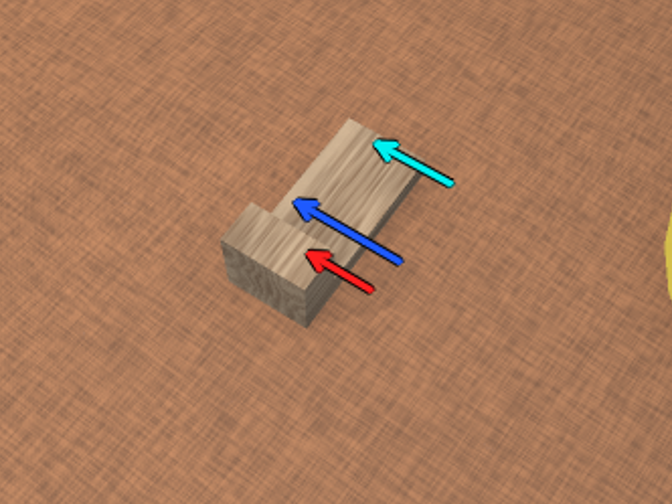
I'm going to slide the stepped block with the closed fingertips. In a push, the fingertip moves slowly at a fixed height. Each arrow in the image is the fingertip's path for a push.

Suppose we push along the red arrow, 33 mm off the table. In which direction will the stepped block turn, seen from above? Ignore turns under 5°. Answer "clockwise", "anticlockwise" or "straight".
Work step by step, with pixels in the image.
The push goes from (370, 289) to (309, 254).
In the image, it goes mostly left.
The center of mass is at (313, 231). Projected to the push's height, it's at (312, 213).
The push's line passes below the center of mass.
Pushing left, below the center of mass, turns it clockwise.
Answer: clockwise
